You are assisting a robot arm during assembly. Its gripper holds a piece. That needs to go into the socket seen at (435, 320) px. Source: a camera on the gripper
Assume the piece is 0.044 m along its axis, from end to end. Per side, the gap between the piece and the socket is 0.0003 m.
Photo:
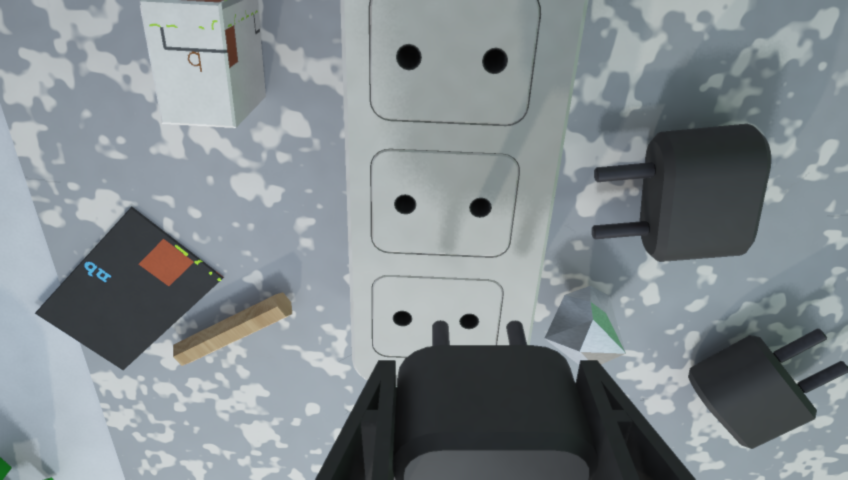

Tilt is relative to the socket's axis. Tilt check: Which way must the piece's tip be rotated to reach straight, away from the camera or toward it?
The tip must be rotated 2° away from the camera.
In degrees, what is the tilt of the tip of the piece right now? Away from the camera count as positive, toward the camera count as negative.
-2°
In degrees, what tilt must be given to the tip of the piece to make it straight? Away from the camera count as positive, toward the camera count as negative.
+2°
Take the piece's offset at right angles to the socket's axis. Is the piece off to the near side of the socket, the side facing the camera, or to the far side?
near
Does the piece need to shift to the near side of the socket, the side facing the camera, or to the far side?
far
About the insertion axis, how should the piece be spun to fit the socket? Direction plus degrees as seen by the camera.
CW 2°
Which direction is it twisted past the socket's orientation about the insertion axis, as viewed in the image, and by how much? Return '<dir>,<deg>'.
counterclockwise,2
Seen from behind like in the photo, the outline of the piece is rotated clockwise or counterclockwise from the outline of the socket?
counterclockwise
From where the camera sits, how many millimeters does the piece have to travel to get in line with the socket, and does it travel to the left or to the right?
11.1 mm, to the left
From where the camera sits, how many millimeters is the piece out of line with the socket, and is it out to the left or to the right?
11.1 mm, to the right
